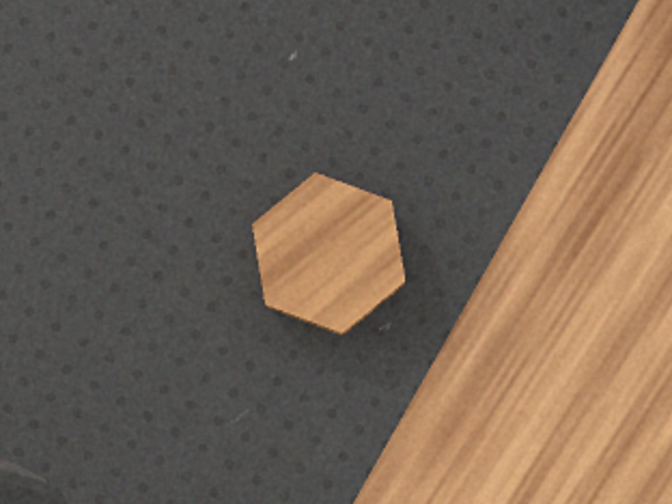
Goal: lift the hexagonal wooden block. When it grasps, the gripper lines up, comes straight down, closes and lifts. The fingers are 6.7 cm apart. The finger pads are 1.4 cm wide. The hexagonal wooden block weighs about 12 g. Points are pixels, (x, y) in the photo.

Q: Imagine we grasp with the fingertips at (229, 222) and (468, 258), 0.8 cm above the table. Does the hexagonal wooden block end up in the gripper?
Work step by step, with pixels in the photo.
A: Way in: clear.
The fingers overlap it by 0.7 cm from their tips.
Width at the pads: 4.1 cm
Once gripped, the pads press on it about 10° from head-on.
Weight: about 12 g
Center of mass: (329, 255), 0.5 cm horizontally from the middle of where it's gripped
The pads can hold that.
Answer: Yes
